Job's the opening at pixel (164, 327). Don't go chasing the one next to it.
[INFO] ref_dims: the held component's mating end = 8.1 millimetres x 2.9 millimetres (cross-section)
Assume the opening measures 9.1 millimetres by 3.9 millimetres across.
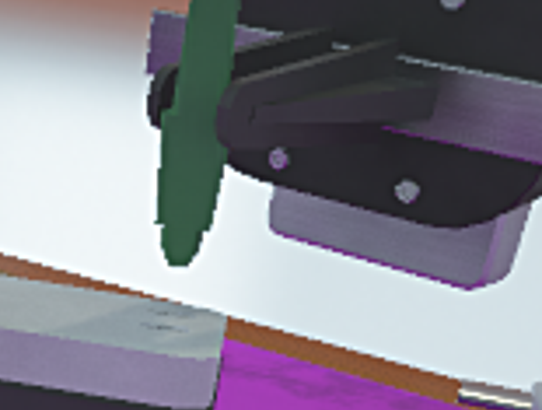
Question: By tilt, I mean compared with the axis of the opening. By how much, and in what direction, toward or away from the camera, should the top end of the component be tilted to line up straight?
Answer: 9° away from the camera
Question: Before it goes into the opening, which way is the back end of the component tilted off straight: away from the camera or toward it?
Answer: The back end is tilted 9° toward the camera.
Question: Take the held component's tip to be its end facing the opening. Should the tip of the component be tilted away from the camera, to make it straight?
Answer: No
